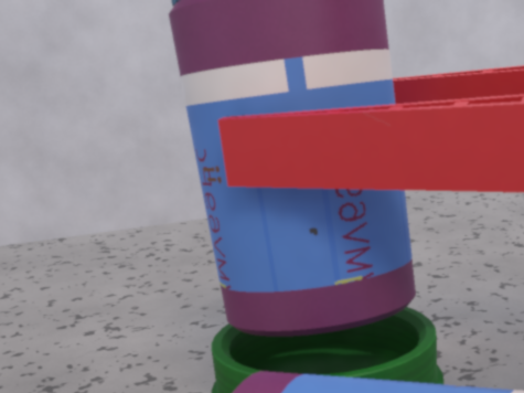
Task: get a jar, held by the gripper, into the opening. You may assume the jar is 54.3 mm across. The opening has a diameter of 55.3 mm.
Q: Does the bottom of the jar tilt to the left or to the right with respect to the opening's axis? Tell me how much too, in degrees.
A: 4° right
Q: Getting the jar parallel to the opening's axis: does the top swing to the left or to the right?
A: Right
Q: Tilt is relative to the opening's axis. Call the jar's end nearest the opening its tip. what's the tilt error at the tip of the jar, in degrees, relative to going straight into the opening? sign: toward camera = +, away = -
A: +6°
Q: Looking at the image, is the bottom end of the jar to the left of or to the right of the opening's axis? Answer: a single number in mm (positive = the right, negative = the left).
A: 0.1
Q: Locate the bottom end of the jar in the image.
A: (322, 310)
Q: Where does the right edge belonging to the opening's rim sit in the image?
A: (418, 326)
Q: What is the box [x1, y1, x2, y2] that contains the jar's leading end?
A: [235, 289, 409, 336]
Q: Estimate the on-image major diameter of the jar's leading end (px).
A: 175
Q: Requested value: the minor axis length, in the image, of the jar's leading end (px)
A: 40
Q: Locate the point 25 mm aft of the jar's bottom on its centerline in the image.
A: (309, 222)
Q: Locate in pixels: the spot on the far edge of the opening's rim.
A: (321, 302)
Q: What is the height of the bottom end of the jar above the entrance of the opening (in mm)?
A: 6.9
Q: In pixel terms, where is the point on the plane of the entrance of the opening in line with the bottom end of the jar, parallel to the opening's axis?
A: (324, 333)
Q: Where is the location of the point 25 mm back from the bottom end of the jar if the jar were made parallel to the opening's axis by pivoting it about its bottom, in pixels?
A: (315, 223)
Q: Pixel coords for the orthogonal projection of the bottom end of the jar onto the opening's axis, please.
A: (322, 311)
